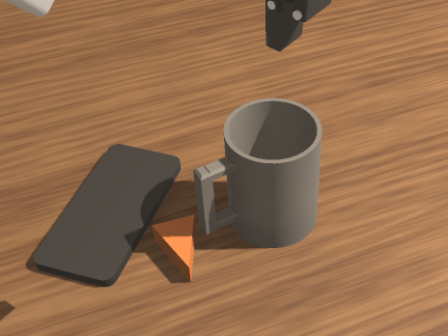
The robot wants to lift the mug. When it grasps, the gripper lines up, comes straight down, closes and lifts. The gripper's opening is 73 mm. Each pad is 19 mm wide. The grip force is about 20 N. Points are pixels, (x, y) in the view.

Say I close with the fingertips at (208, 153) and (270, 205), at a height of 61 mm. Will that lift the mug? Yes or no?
Yes
